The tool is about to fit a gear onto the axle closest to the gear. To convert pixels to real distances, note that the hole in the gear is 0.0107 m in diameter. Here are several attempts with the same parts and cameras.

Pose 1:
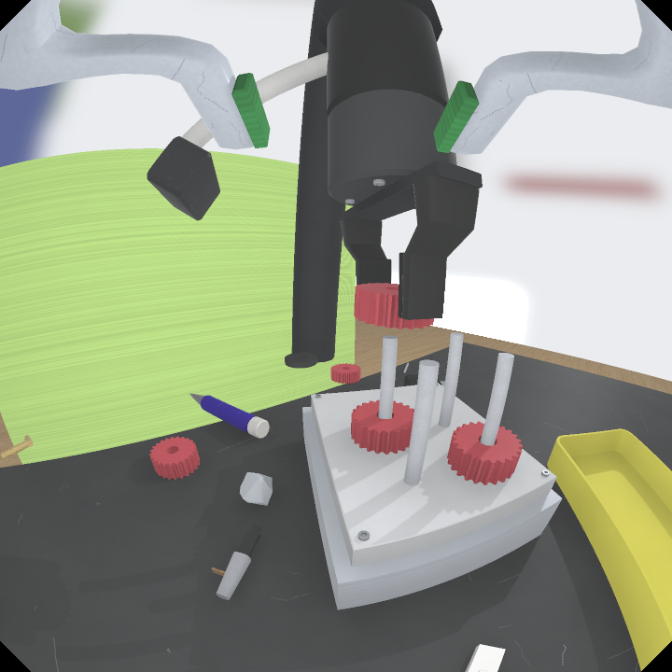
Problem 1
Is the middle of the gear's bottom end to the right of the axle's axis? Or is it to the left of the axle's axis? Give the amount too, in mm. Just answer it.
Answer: 1.4 mm right
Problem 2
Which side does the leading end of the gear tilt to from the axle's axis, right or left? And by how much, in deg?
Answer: 2° left

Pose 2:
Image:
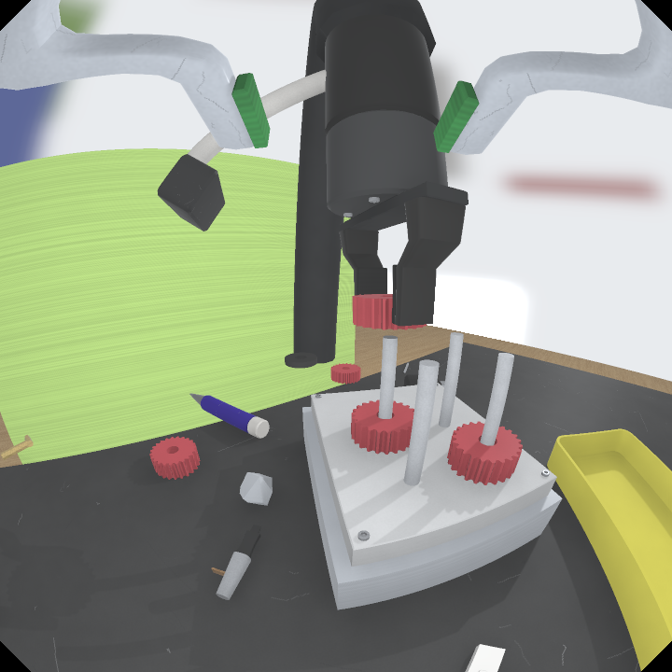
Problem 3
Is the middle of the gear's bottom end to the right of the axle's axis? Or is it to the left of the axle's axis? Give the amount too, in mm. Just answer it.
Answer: 0.7 mm left
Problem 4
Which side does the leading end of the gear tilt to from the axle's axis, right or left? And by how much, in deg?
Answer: 1° right

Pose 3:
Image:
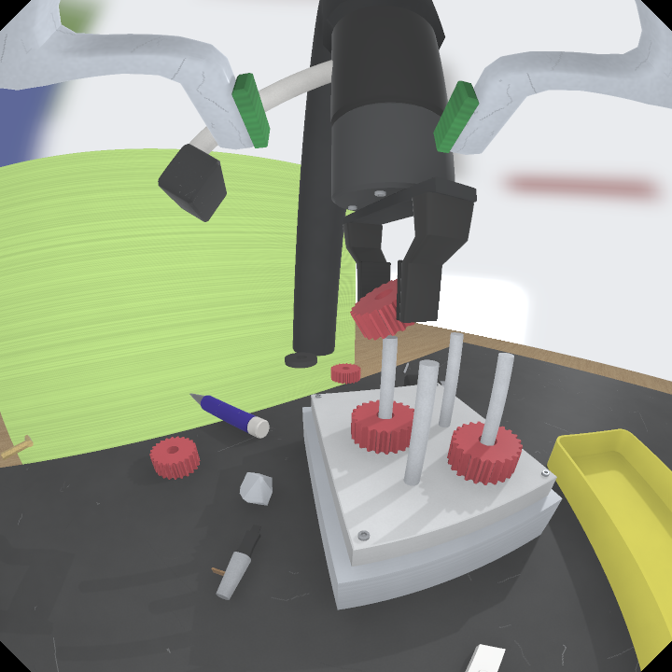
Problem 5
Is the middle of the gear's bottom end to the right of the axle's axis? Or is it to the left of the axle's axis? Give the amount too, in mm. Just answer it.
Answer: 2.6 mm right
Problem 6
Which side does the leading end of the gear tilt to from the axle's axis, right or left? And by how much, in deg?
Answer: 29° right

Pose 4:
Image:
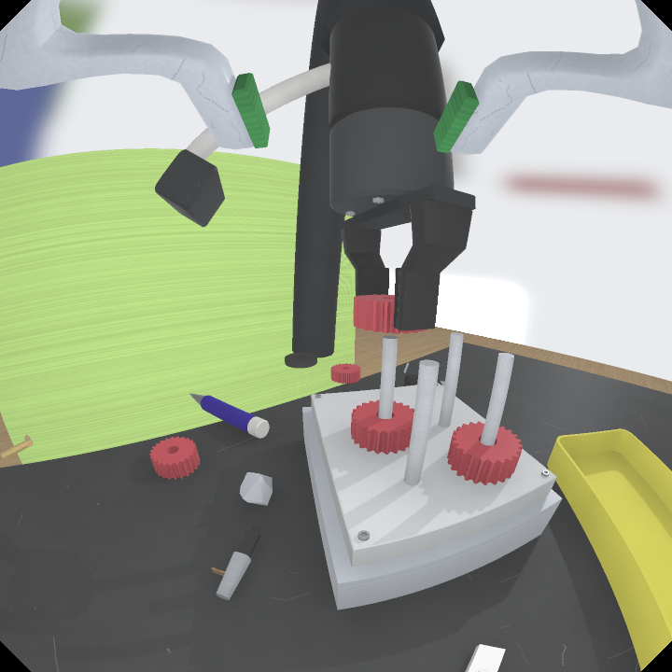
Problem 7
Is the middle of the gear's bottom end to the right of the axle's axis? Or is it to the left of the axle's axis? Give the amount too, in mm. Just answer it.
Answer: 0.0 mm
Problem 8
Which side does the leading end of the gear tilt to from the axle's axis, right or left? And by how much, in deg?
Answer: 0°
